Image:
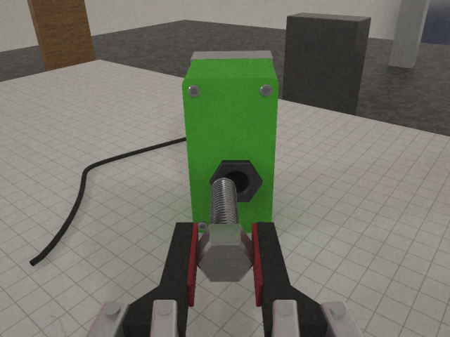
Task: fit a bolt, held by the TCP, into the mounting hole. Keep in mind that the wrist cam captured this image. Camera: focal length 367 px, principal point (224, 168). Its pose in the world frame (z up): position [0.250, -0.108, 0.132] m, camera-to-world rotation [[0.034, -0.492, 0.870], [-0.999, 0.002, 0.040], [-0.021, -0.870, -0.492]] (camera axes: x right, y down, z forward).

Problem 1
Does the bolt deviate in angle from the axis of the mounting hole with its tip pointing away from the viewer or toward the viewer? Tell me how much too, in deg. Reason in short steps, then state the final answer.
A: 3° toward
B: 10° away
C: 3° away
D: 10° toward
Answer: If it were straight, the bolt would be seen about 33° from end-on
It's seen about 30° from end-on
Its back end leans 33 - 30 = 3° toward the viewer, so its tip points away from the viewer
=> C

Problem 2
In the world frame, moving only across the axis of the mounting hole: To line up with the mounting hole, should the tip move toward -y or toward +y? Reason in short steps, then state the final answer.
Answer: Move to the right ≈ 5.9 mm, along [0.00, -1.00, -0.05]
Move away from the viewer ≈ 2.5 mm, along [0.00, 0.05, -1.00]
y: 5.9 × -1.0 + 2.5 × 0.05 = -5.8 mm
=> -y

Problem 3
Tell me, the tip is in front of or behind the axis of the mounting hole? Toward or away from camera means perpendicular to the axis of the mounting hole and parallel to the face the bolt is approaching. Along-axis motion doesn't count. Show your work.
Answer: Tip at (223, 188), mounting hole at (235, 183)
Gap along the axis ≈ 8.4 mm
Pushed straight in, it lands at (224, 179)
Its miss has a component of 4.2 px toward the viewer
Scale that way ≈ 1.7 px/mm
Offset = 4.2 / 1.7 = 2.5 mm
=> In front

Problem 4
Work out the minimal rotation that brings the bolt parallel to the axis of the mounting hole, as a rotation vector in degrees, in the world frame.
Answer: [0, -3, -3]

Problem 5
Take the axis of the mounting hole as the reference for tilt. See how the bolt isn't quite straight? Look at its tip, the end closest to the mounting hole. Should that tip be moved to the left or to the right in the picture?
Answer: Right

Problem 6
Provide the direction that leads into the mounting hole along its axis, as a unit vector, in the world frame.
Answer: [1.00, 0.00, 0.00]

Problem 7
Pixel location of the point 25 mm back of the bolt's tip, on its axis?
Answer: (224, 217)

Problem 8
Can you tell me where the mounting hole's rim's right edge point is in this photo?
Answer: (248, 184)

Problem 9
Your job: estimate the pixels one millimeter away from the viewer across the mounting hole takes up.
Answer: 1.7

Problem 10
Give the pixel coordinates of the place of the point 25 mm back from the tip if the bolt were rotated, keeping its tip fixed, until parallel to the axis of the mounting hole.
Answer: (221, 220)
